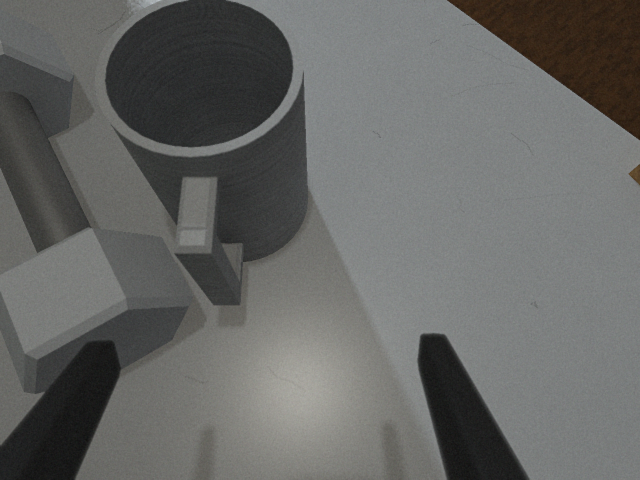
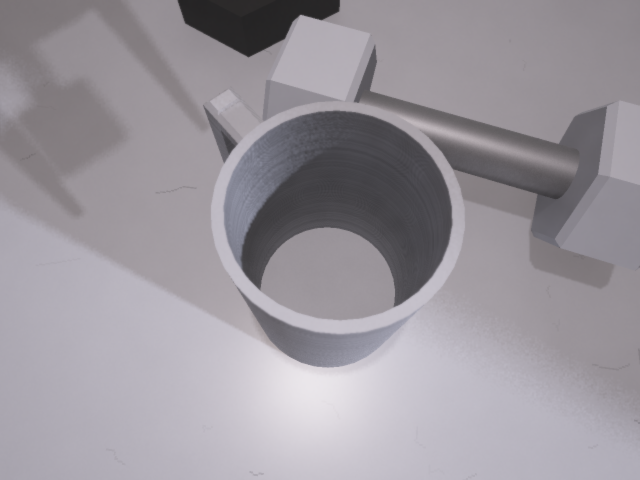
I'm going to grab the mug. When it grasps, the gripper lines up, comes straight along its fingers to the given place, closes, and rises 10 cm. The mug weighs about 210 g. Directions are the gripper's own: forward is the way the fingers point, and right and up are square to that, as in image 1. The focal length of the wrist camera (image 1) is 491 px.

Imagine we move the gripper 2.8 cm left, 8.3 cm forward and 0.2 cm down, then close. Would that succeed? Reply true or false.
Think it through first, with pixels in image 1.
Open fingertips: [119, 209] and [296, 206]
Their height above the table: 7.1 cm
Way in: clear.
The fingers overlap it by 2.7 cm from their tips.
Width at the pads: 1.1 cm
Once gripped, the pads press on it head-on.
Weight: about 210 g
Center of mass: [226, 167]
The pads can hold that.
Answer: true
